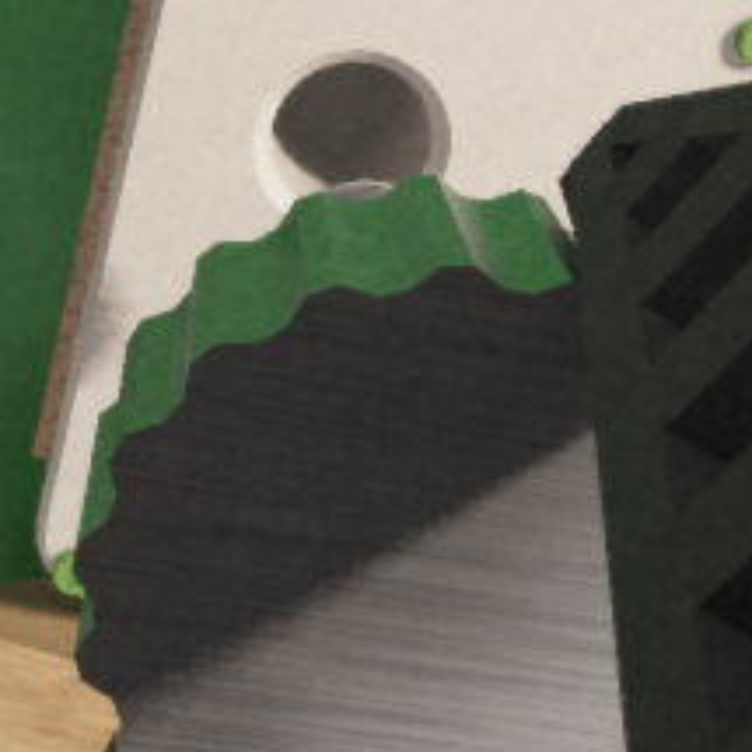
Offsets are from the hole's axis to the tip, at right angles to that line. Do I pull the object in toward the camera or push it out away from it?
Pull it in toward the camera, 1.9 mm.

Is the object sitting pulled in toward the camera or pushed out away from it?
Pushed out away from the camera, 1.9 mm.

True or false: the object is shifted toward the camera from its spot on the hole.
False

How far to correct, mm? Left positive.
-2.1 mm

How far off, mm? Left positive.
2.1 mm
